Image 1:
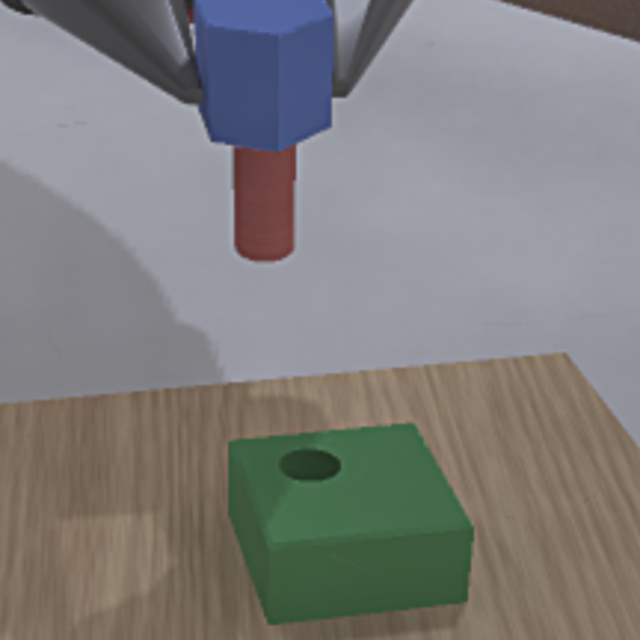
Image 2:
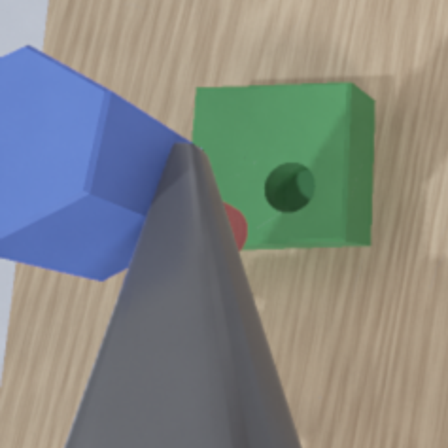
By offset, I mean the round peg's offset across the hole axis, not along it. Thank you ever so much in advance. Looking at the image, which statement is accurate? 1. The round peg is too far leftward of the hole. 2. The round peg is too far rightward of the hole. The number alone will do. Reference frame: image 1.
1

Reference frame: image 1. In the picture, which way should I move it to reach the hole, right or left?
right

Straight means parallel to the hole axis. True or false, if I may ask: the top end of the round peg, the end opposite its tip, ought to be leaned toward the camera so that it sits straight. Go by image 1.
False

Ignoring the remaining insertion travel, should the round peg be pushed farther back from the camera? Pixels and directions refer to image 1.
No.

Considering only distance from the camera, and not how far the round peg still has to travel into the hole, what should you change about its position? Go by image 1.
Move it closer to the camera
